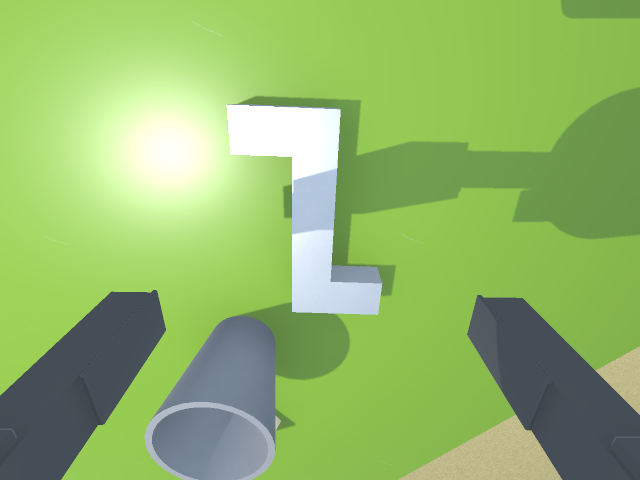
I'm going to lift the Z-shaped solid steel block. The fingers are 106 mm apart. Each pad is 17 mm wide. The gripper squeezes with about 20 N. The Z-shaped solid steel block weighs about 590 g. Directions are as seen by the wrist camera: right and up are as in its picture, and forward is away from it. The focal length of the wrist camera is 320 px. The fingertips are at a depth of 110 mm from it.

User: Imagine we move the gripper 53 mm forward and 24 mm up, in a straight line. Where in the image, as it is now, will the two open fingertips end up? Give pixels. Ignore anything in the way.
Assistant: (214, 240) and (422, 243)

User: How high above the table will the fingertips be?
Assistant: 30 mm

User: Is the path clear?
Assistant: Yes.

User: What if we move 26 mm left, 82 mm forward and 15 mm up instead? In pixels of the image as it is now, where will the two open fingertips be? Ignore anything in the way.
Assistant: (185, 255) and (363, 258)

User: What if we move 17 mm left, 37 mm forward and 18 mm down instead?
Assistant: (164, 332) and (395, 336)
